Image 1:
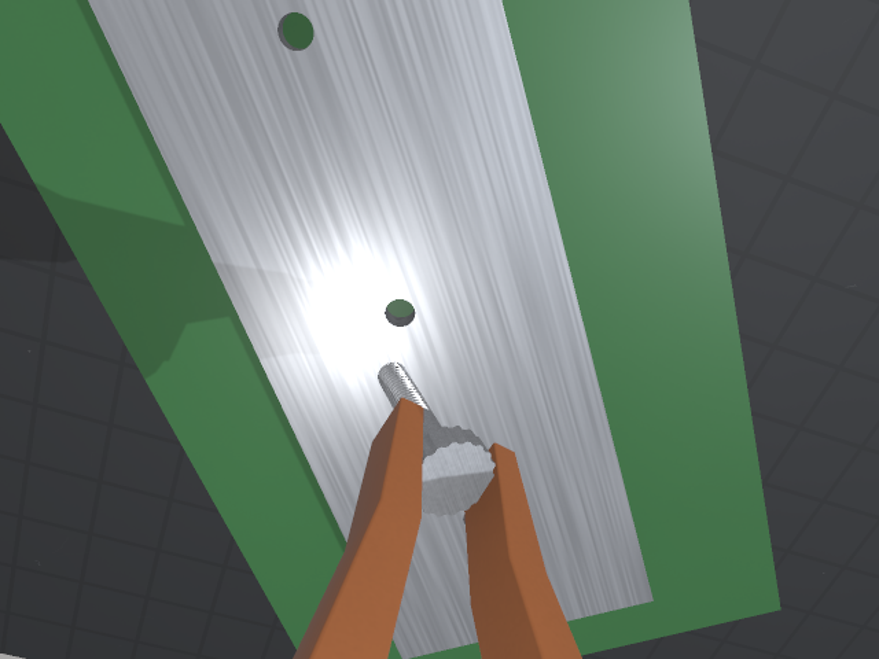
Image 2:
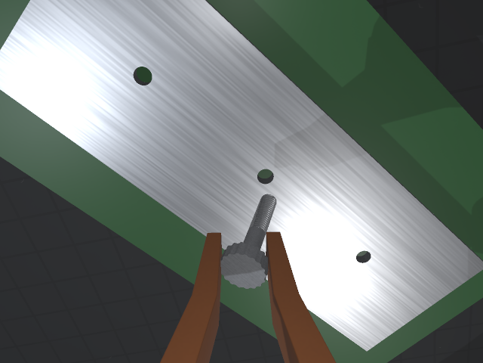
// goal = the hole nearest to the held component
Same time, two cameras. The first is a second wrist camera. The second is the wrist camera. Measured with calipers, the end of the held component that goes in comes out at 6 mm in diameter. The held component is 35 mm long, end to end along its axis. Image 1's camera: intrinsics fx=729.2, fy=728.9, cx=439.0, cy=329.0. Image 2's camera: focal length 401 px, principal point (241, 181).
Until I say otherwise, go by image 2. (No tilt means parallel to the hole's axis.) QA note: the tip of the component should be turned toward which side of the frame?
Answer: Left

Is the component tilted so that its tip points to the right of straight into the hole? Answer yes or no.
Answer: yes

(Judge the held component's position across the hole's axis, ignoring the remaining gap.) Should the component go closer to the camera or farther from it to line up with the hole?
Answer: Farther

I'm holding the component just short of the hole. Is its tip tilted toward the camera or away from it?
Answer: Toward the camera.

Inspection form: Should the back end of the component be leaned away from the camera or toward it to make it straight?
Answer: The back end should be leaned 6.1° toward the camera.
